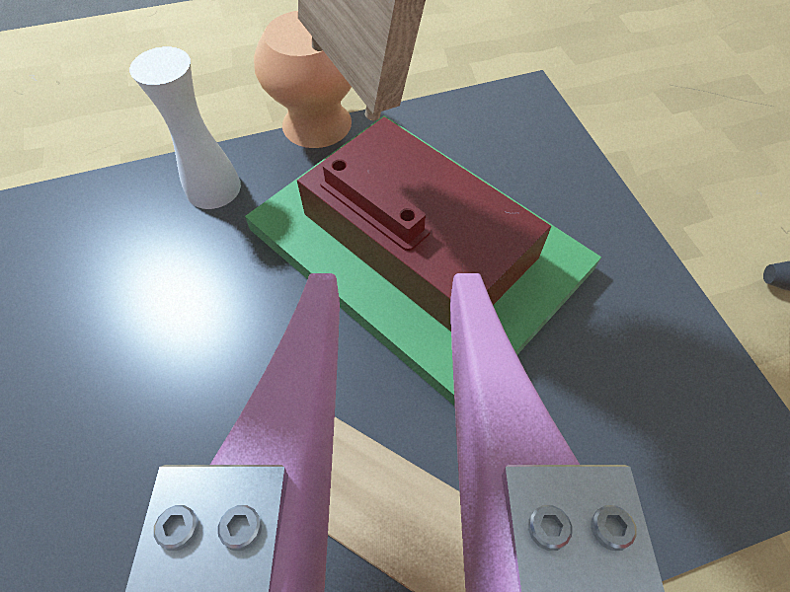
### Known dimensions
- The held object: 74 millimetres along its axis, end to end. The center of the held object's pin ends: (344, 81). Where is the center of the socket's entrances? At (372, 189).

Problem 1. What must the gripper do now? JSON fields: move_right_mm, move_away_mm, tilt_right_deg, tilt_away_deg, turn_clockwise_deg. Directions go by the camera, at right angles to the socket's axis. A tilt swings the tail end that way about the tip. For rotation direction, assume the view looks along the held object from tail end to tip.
{"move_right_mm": 6.3, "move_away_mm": -17.9, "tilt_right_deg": -11, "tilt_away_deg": 2, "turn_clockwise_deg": -13}
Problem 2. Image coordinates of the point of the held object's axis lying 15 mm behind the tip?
(349, 38)
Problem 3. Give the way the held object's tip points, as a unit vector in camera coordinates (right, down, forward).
[-0.18, 0.48, 0.85]
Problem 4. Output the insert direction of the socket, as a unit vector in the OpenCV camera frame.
[0.00, 0.51, 0.86]
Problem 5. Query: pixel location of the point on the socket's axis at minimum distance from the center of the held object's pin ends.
(368, 119)
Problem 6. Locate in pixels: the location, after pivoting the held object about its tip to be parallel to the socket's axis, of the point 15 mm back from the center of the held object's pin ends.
(340, 37)
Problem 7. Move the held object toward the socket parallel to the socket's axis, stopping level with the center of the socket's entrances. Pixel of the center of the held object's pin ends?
(351, 153)
